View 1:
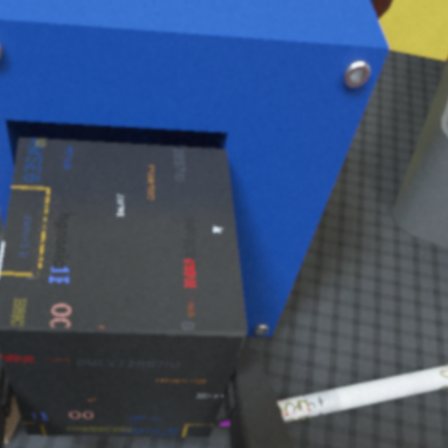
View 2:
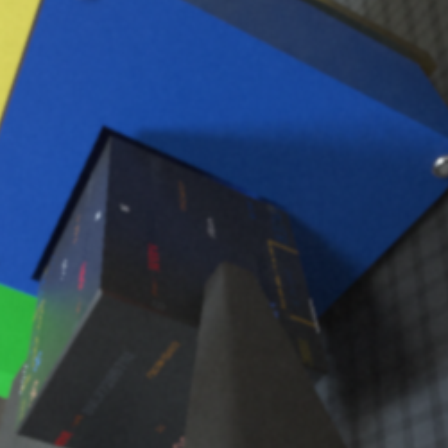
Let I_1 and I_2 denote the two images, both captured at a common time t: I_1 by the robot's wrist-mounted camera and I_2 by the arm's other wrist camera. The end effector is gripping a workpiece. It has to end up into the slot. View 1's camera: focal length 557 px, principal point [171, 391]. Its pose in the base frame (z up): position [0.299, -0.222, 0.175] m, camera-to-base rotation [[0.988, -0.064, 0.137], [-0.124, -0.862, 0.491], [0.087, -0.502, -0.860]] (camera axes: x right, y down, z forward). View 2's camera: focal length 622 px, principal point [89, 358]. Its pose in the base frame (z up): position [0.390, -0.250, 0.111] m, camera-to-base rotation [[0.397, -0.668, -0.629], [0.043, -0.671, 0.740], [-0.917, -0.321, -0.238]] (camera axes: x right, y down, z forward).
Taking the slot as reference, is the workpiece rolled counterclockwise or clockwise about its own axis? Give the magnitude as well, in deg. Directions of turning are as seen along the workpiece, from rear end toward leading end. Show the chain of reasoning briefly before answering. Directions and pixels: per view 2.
Across its leading end, its midline runs from [74, 215] to [231, 277]
Matched to the slot, that would run from [74, 215] to [231, 277]
So it's rolled about 0°
So: 0°

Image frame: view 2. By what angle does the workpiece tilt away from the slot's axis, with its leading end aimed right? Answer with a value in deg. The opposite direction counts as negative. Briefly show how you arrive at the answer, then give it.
Leading end at [155, 247]
50 mm back along its center line: [158, 386]
If it were straight, that would be at [154, 384]
The difference has a component of 4.1 px right
At about 4.51 px/mm, that's 4.1 / 4.51 = 0.9 mm
Its rear end leans asin(0.9 / 50) = 1° that way, so its leading end points left
So: -1

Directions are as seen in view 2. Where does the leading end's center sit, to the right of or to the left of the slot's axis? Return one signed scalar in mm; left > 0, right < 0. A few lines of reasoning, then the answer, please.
Leading end at [155, 247], slot at [151, 246]
Gap along the axis ≈ 2.0 mm
Pushed straight in, it lands at [155, 243]
Its miss has a component of 4.6 px right
Scale that way ≈ 3.59 px/mm
Offset = 4.6 / 3.59 = 1.3 mm
So: -1.3

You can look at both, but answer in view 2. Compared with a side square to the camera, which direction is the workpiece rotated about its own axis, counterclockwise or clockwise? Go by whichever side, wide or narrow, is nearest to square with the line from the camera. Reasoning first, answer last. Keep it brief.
Across its leading end, its midline runs from [74, 215] to [231, 277]
Square to the camera, that would run from [68, 251] to [245, 244]
So it's rolled about 28° clockwise
So: Clockwise

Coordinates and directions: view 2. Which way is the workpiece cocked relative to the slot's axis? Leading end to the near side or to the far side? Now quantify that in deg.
Near side, 1°

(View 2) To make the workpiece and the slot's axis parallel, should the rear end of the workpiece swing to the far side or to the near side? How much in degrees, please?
Near side, 1°
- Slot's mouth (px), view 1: [118, 212]
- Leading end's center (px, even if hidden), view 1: [123, 219]
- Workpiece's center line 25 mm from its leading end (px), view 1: [122, 289]
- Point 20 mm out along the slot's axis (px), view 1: [117, 265]
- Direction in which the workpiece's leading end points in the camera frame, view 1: [-0.03, -0.88, 0.48]
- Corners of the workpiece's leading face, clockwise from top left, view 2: [112, 138], [283, 212], [188, 331], [43, 278]
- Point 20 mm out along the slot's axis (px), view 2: [150, 293]
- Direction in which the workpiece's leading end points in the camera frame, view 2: [0.06, -0.74, 0.67]
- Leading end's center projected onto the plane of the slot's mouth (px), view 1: [123, 214]

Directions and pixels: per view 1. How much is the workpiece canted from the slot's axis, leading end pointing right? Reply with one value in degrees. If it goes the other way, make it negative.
0
